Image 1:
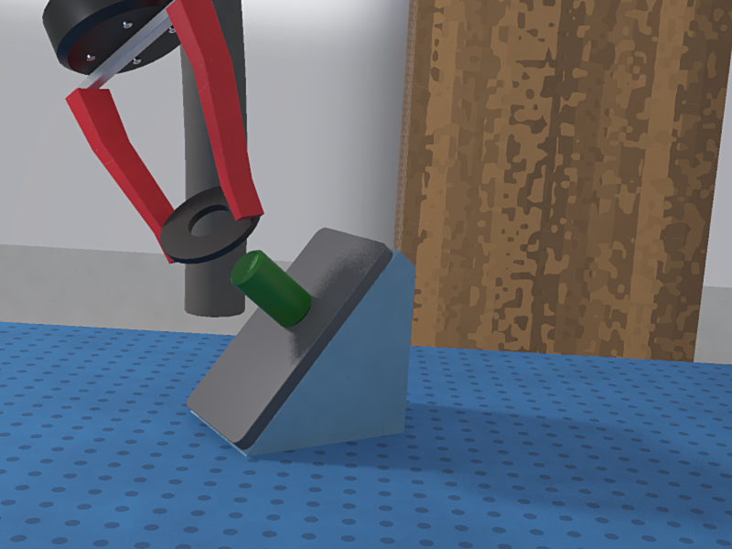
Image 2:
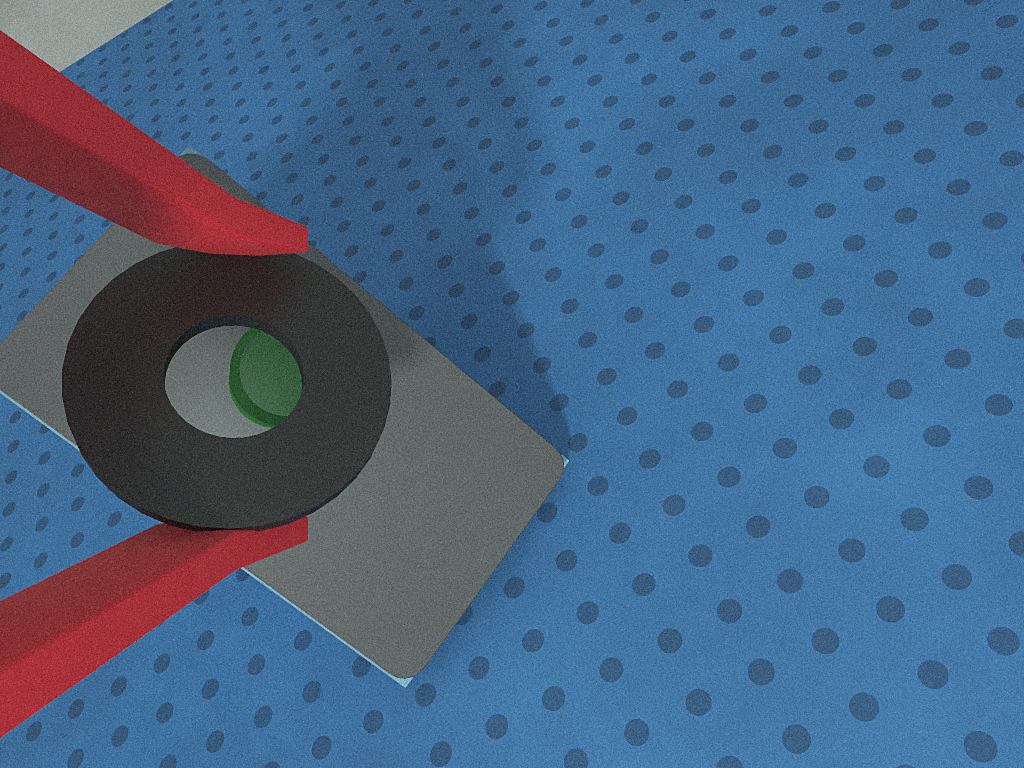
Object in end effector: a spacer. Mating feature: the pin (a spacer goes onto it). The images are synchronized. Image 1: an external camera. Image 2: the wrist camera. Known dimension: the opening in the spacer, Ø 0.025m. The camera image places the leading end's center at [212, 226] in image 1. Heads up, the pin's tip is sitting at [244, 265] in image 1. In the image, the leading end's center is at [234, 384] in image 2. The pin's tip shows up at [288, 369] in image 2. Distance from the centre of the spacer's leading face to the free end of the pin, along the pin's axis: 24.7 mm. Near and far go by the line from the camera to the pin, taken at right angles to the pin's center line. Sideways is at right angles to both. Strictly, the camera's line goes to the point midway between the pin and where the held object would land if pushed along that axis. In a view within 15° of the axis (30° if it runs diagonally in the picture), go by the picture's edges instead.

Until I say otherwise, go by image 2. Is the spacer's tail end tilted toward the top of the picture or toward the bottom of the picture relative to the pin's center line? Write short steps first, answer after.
Leading end at [234, 384]
10 mm back along its center line: [235, 362]
If it were straight, that would be at [235, 380]
The difference has a component of 19.1 px toward the top of the picture
At about 5.53 px/mm, that's 19.1 / 5.53 = 3.5 mm
Its tail end leans asin(3.5 / 10) = 20° that way, so its leading end points toward the bottom of the picture
So: Up

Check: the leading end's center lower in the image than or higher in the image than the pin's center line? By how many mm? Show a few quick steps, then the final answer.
Leading end at [234, 384], pin at [288, 369]
Gap along the axis ≈ 24.7 mm
Pushed straight on, it lands at [233, 391]
Its miss has a component of 22.3 px toward the bottom of the picture
Scale that way ≈ 4.57 px/mm
Offset = 22.3 / 4.57 = 4.9 mm
So: Lower, 4.9 mm
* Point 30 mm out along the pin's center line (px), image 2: [298, 357]
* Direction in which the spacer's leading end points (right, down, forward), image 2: [-0.28, 0.40, 0.87]
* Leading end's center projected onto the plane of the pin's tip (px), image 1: [243, 253]

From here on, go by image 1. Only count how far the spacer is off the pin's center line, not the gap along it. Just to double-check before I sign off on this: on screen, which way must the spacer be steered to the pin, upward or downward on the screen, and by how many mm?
Downward, 4.2 mm

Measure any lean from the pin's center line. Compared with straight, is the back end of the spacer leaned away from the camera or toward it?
Toward the camera
